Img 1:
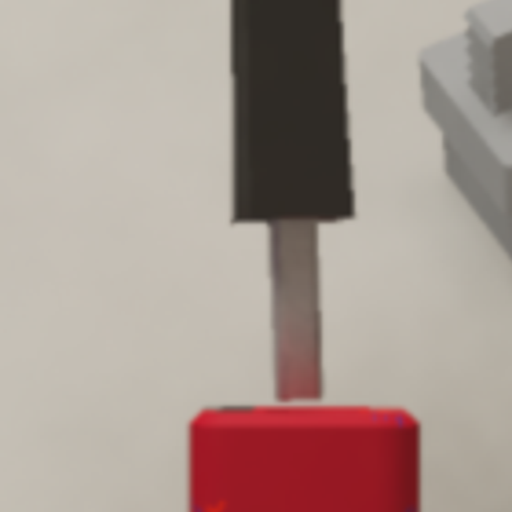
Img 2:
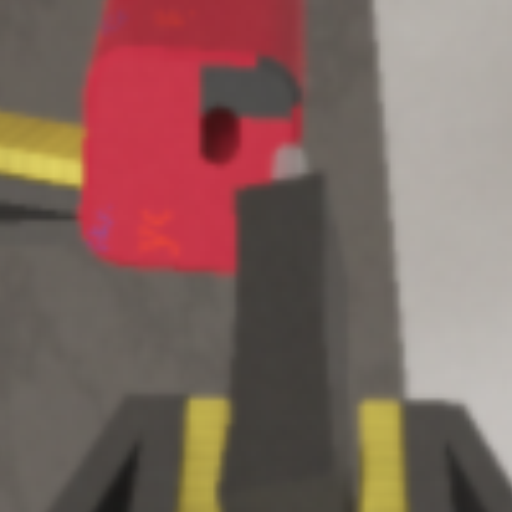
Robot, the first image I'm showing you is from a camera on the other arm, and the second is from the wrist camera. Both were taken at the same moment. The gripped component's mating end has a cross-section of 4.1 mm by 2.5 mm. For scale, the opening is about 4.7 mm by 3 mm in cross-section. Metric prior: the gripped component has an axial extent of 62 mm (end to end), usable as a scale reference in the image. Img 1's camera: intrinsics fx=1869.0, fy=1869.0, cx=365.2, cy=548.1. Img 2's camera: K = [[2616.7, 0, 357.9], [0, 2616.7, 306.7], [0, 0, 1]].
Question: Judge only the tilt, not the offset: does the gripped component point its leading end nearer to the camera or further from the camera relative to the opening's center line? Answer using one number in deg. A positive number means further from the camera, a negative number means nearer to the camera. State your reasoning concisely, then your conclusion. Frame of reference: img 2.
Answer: Leading end at (291, 169)
50 mm back along its center line: (292, 458)
If it were straight, that would be at (284, 484)
The difference has a component of 26.2 px nearer to the camera
At about 15.84 px/mm, that's 26.2 / 15.84 = 1.7 mm
Its tail end leans asin(1.7 / 50) = 2° that way, so its leading end points further from the camera
Answer: +2

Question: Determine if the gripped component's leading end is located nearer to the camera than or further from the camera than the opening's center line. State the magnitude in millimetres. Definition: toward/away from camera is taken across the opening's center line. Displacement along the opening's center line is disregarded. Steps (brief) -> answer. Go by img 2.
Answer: Img 2: leading end at (291, 169), opening at (219, 135)
Img 1: leading end at (298, 400), opening at (272, 409)
Let g be the gap along the axis, d the offset away from img 2's camera, and s the offset to the right in img 2
s ≈ 5.4 mm
In img 2 it looks 1.9 mm out along the axis: 0.34 g + 0.94 d - 0.04 s = 1.9
In img 1 it looks 0.7 mm out along the axis: 1.0 g + 0.05 s = 0.7
Solving: g = 0.4 mm, d = 2.1 mm
Answer: 2.1 mm further

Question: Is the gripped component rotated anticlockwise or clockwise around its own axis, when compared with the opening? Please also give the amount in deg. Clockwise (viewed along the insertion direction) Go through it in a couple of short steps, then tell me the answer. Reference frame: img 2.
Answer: Across its leading end, its midline runs from (277, 172) to (306, 166)
Matched to the opening, that would run from (276, 168) to (306, 170)
So it's rolled about 15° anticlockwise
Answer: 15 deg anticlockwise

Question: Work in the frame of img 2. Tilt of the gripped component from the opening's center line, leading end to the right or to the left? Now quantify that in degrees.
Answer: 0 deg

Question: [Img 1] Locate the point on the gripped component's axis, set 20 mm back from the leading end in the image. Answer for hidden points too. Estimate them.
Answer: (290, 150)

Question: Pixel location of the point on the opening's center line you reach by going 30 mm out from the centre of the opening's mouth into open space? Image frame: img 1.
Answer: (271, 17)

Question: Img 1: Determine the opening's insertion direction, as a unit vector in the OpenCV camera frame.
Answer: [0.00, 0.99, 0.12]

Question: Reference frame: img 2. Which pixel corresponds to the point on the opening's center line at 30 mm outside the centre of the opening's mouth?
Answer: (203, 298)

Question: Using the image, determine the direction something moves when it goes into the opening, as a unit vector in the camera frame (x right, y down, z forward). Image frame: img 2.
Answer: [-0.02, -0.40, 0.92]

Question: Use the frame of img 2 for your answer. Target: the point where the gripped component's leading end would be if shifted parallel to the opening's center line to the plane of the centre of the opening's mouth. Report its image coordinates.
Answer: (291, 167)

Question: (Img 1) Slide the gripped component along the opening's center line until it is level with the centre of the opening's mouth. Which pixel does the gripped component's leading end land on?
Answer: (298, 406)
